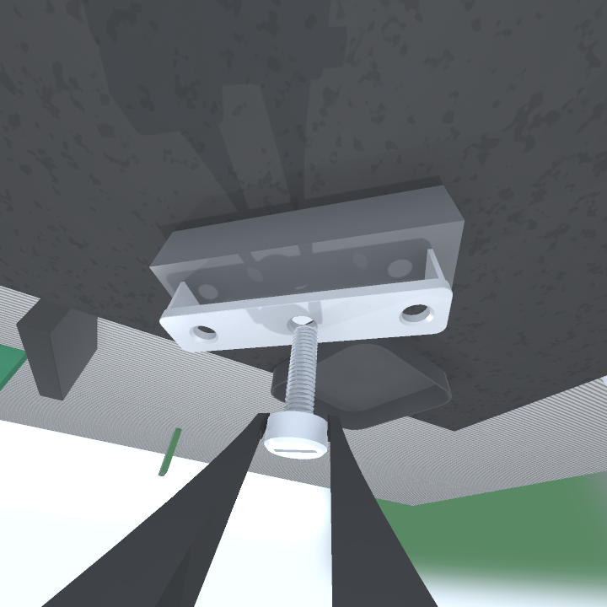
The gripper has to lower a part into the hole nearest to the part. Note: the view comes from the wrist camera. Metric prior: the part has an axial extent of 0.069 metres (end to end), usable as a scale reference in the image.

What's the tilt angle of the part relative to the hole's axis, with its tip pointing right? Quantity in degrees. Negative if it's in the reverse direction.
0.8
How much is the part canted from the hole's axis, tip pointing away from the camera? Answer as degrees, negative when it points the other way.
-2.2
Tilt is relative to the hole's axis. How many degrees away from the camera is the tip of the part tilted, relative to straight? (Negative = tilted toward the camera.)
-2.2°
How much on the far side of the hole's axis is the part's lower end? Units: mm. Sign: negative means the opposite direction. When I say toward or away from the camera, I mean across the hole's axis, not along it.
-1.3
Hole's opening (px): (302, 326)
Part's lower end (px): (305, 332)
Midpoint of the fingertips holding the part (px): (298, 417)
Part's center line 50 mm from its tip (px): (298, 410)
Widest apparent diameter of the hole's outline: 25 px
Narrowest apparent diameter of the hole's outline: 16 px
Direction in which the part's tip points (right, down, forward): [0.08, -0.74, 0.66]
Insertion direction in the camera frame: [0.07, -0.72, 0.69]
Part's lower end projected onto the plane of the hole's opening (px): (306, 325)
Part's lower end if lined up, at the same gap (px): (301, 333)
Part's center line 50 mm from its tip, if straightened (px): (300, 409)
